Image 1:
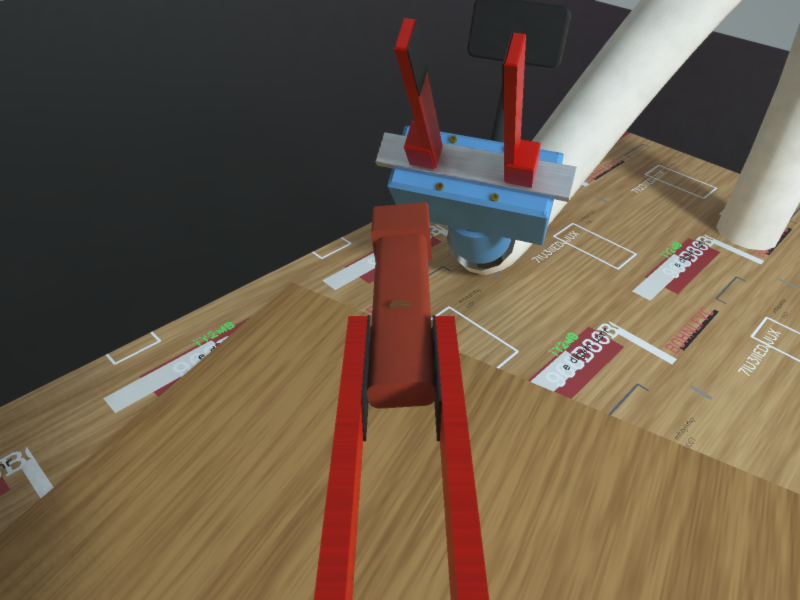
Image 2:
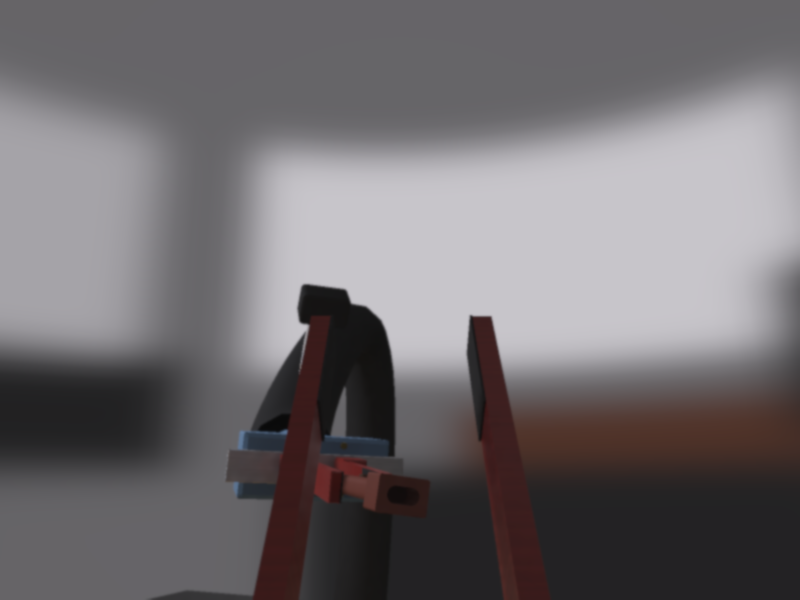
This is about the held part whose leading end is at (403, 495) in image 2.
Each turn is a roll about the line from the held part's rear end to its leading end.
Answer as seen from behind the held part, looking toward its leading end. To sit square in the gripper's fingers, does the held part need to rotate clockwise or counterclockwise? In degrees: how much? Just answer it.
clockwise, 5°

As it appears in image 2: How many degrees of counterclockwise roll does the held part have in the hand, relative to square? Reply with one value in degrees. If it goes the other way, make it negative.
-5

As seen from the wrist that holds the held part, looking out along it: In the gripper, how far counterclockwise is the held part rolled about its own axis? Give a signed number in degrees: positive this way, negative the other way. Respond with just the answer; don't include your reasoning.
5

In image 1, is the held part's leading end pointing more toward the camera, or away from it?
away
